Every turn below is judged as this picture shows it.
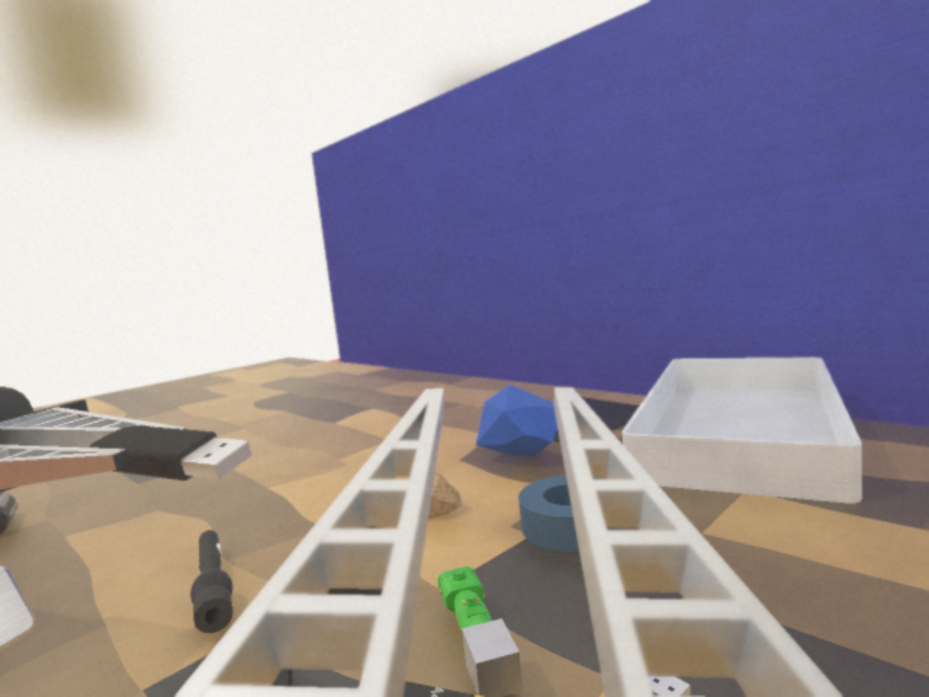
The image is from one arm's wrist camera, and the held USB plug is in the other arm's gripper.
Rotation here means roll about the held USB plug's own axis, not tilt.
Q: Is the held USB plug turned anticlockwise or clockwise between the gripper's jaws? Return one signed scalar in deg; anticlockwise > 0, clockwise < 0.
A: 10.7
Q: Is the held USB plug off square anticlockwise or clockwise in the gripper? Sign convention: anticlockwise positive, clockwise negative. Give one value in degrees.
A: 10.7
